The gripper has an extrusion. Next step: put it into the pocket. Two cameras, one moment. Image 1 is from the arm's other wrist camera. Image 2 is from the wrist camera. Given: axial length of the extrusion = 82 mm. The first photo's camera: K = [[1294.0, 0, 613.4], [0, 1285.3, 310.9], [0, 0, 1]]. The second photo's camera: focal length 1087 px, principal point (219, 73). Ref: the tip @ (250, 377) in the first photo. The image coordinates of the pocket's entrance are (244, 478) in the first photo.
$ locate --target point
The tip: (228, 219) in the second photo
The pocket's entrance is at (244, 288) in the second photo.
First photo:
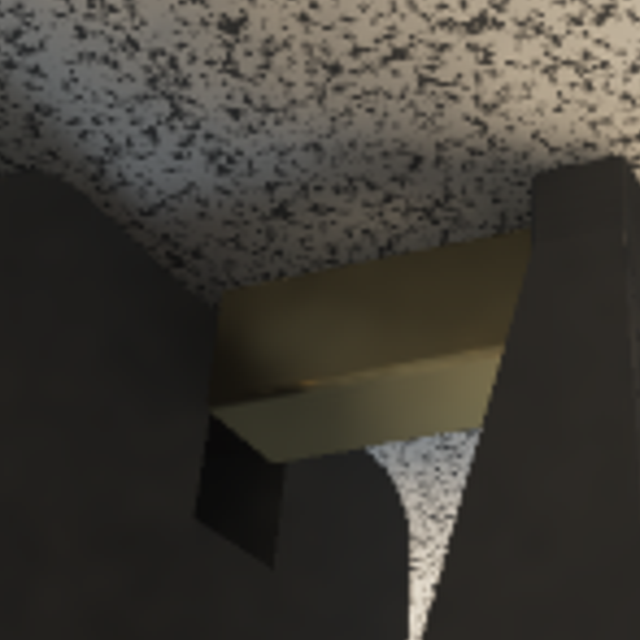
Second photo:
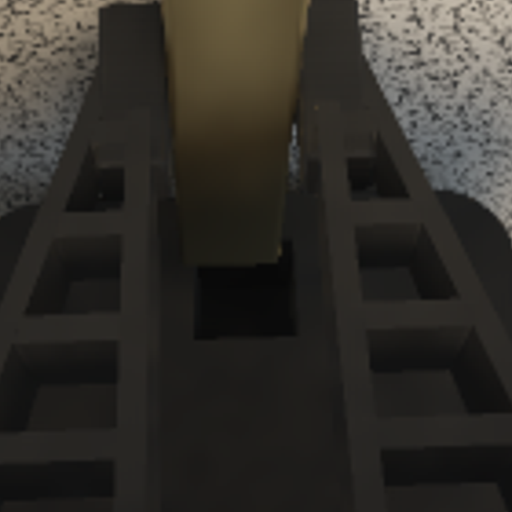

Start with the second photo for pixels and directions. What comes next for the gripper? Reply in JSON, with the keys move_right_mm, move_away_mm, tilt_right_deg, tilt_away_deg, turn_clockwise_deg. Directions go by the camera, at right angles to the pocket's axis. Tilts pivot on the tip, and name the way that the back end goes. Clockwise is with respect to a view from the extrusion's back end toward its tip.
{"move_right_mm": 2.1, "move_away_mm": -11.1, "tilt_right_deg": -2, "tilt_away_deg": -1, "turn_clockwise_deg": 1}
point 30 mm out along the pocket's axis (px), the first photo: (506, 432)
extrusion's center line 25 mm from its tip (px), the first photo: (464, 337)
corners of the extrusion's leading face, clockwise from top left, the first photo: (222, 285), (288, 351), (277, 466), (206, 407)
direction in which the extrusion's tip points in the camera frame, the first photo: [-0.96, 0.18, 0.20]
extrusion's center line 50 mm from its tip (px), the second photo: (231, 35)
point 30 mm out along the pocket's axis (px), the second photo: (242, 203)
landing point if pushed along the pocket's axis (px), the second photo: (228, 221)
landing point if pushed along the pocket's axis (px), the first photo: (246, 378)
